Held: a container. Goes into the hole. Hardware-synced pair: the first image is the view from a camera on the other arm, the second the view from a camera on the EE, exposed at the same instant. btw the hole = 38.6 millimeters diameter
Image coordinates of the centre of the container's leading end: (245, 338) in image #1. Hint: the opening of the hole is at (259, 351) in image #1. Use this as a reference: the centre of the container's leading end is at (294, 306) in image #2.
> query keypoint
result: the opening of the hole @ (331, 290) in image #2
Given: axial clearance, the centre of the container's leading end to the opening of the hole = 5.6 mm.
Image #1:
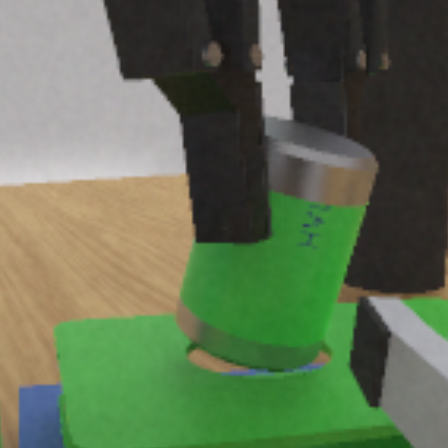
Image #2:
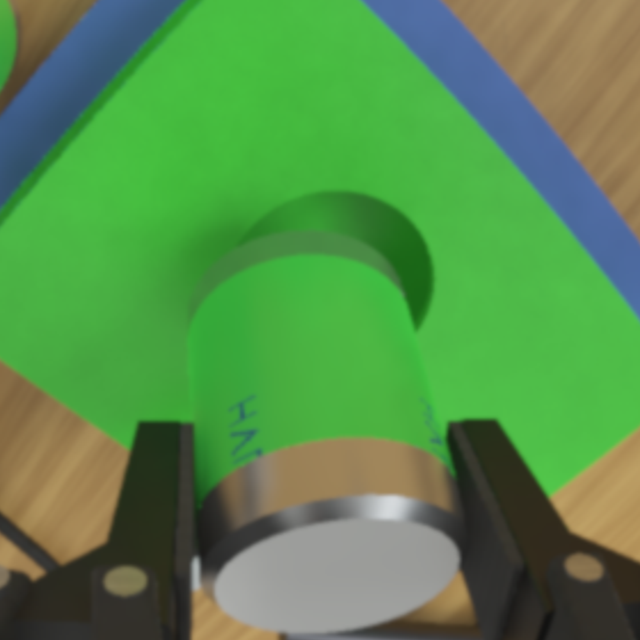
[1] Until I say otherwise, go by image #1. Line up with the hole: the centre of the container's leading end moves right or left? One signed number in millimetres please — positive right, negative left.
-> 3.6
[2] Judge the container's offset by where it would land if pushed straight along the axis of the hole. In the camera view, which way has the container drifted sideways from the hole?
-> To the left
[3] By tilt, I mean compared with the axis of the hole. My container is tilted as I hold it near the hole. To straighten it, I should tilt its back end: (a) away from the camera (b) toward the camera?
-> a
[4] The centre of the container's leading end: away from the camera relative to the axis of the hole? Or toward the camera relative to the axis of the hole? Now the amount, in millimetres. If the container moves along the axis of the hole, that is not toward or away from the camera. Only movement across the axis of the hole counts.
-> toward, 6.4 mm
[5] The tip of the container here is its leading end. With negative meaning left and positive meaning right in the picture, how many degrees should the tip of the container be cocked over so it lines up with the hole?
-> 14°
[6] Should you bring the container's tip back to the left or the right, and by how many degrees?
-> The right, 14°
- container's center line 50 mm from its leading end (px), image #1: (299, 148)
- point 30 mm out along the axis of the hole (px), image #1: (260, 238)
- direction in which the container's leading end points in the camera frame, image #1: [-0.22, 0.89, 0.39]
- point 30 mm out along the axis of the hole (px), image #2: (358, 382)
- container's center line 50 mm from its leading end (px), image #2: (334, 561)
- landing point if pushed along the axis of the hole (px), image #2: (291, 291)
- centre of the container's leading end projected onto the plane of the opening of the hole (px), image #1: (245, 359)
